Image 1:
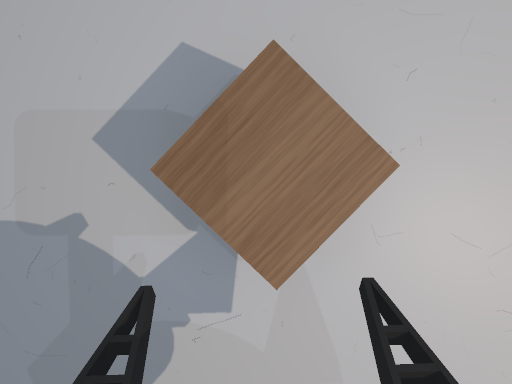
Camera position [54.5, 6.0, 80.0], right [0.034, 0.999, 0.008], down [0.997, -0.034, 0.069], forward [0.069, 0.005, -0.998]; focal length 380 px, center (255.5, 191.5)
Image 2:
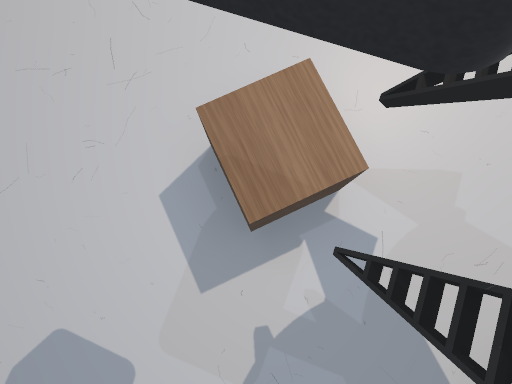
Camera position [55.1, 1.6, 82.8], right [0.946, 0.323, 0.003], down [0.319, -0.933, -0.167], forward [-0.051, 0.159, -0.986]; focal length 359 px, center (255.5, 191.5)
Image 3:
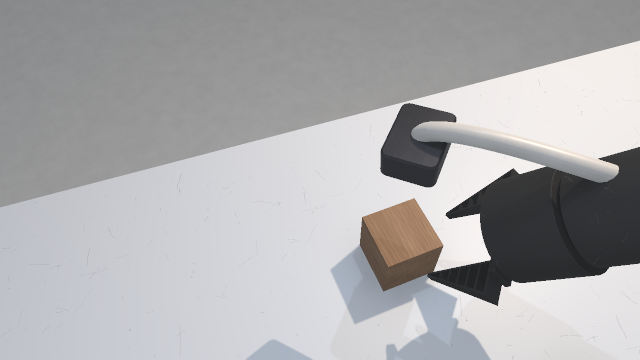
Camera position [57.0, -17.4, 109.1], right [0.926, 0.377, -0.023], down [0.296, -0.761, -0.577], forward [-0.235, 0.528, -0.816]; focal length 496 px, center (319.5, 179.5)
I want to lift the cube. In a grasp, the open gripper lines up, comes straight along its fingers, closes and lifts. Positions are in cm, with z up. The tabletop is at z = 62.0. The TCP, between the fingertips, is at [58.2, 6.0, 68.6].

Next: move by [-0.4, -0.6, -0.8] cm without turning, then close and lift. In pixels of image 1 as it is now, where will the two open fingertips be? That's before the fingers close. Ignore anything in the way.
[140, 270] and [334, 263]

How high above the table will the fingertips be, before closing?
5.8 cm

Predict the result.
It slips out as the fingers close.

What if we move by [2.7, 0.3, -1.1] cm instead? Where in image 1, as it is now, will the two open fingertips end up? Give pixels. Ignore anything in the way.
[176, 357] and [362, 350]

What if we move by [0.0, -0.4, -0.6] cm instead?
[146, 285] and [343, 278]

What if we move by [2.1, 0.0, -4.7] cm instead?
[184, 302] and [330, 297]

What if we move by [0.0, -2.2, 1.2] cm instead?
[60, 308] and [292, 300]
